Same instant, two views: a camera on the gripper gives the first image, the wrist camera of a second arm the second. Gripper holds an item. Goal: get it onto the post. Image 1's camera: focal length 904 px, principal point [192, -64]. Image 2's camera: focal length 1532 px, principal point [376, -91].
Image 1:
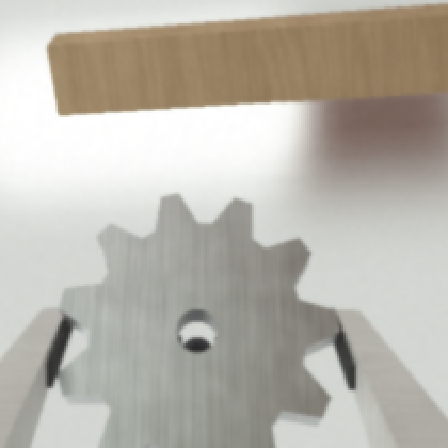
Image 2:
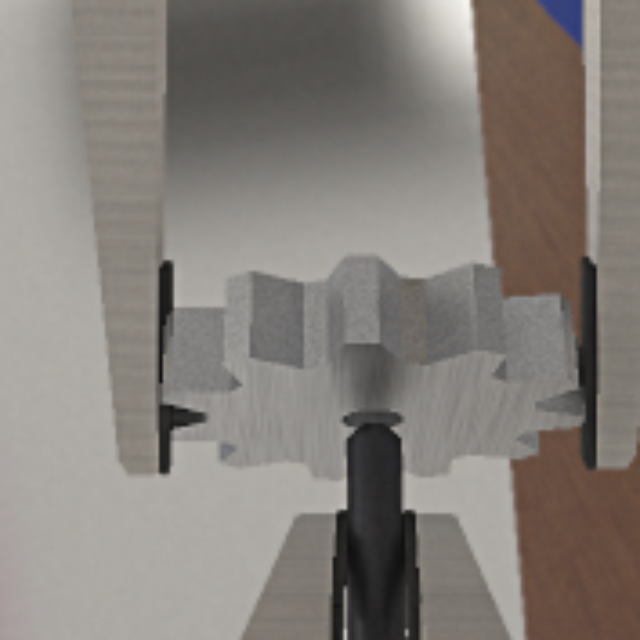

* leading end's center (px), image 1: [197, 342]
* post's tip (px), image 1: [197, 353]
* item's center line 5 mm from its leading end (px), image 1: [197, 336]
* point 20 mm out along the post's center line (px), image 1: [197, 329]
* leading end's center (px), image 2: [372, 419]
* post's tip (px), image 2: [373, 426]
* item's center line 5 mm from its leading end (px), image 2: [372, 378]
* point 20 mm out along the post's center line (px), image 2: [370, 266]
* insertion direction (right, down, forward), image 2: [0.02, 0.81, -0.59]
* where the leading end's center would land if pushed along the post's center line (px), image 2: [373, 431]
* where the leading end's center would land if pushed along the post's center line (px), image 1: [197, 344]
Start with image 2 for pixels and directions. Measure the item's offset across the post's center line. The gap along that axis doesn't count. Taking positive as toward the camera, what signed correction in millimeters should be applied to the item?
+2 mm
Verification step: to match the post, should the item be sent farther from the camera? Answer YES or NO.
NO
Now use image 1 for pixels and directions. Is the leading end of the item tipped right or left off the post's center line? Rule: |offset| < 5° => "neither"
neither
